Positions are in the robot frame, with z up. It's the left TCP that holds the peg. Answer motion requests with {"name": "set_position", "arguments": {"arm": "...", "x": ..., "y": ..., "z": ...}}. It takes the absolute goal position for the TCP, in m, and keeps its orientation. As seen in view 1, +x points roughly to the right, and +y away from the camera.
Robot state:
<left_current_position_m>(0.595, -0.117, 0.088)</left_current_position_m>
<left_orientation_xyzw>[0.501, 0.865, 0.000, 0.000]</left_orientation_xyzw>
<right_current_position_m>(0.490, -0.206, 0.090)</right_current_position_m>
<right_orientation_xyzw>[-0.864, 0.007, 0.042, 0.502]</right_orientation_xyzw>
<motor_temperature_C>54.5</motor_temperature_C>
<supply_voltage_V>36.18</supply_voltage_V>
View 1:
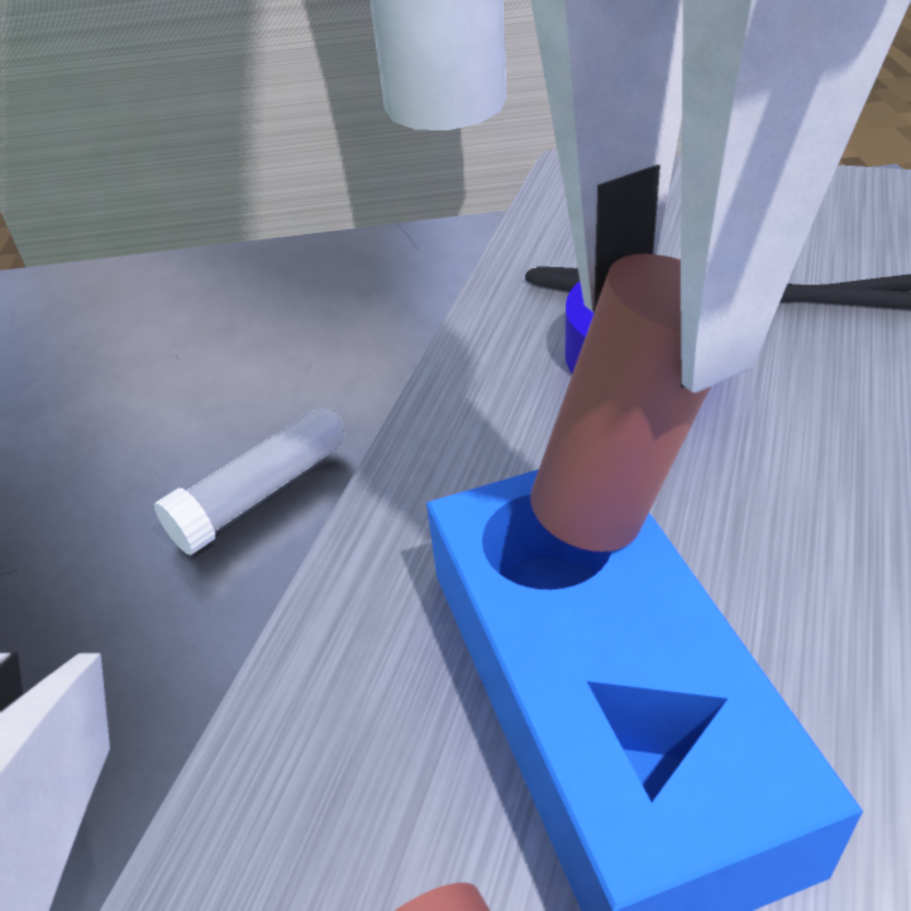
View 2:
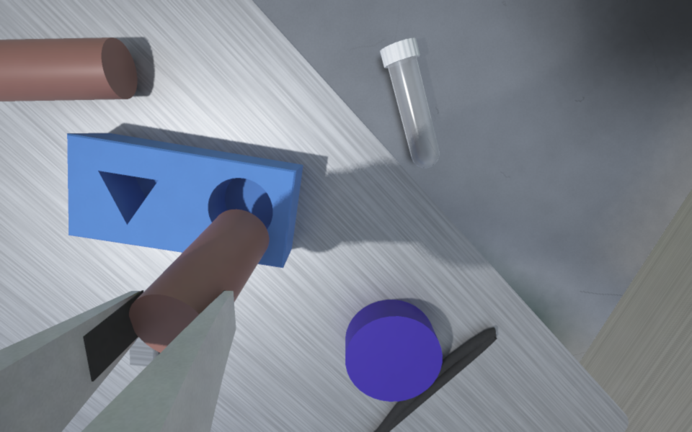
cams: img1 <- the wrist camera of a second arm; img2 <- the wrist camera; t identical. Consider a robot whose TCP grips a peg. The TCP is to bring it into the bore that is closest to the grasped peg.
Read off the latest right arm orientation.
[-0.864, 0.007, 0.042, 0.502]
